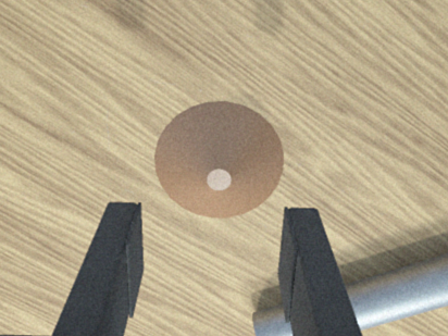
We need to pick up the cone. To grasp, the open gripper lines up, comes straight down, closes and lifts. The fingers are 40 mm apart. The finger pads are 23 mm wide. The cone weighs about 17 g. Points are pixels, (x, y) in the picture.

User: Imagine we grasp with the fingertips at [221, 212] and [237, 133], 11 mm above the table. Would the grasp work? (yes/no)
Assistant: no
